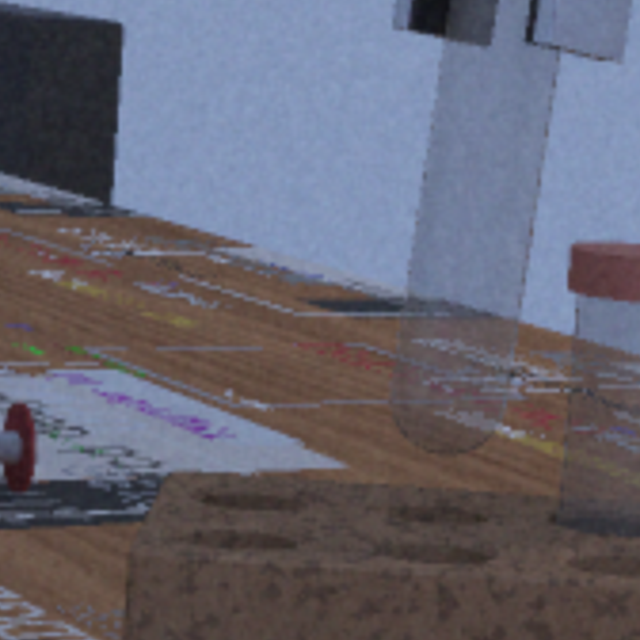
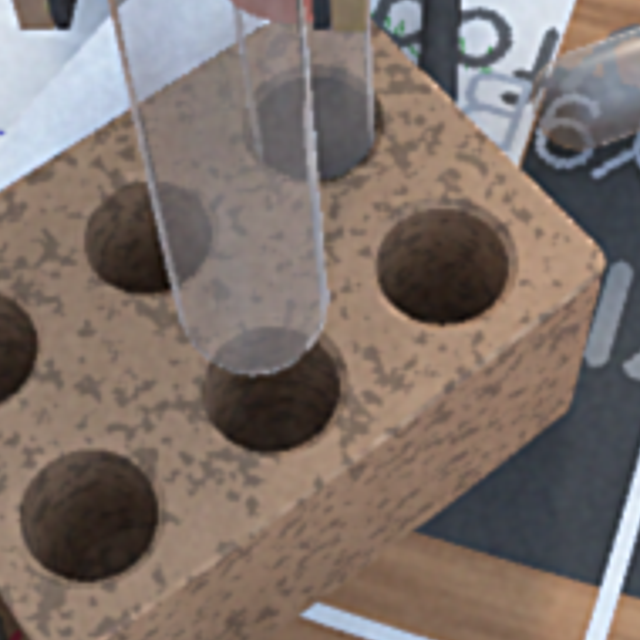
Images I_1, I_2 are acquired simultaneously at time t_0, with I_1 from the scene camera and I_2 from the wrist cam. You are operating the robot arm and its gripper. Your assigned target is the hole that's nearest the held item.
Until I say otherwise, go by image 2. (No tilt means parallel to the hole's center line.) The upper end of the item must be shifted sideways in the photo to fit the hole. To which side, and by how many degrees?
Left, 2°

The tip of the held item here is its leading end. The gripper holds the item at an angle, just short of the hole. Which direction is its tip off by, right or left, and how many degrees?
Left, 2 degrees

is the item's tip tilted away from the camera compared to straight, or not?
no

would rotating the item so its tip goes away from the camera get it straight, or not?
yes

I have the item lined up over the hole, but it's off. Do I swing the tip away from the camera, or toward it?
Away from the camera.
